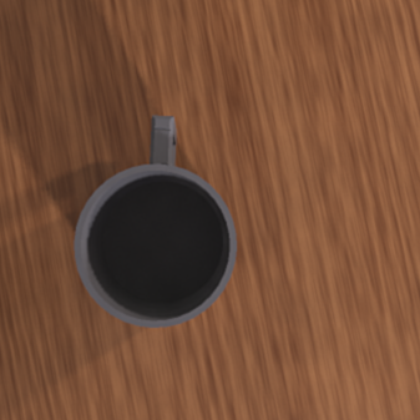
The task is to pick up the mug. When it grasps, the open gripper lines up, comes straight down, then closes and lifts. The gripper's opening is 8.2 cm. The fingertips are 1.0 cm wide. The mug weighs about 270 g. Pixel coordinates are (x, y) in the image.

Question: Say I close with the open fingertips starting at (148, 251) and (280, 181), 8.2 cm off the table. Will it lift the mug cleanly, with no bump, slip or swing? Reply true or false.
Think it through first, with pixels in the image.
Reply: Way in: clear.
The fingers overlap it by 2.2 cm from their tips.
Width at the pads: 0.4 cm
Once gripped, the pads press on it about 5° from head-on.
Weight: about 270 g
Center of mass: (160, 232), 3.8 cm horizontally from the middle of where it's gripped
The pads can hold that.
Answer: true
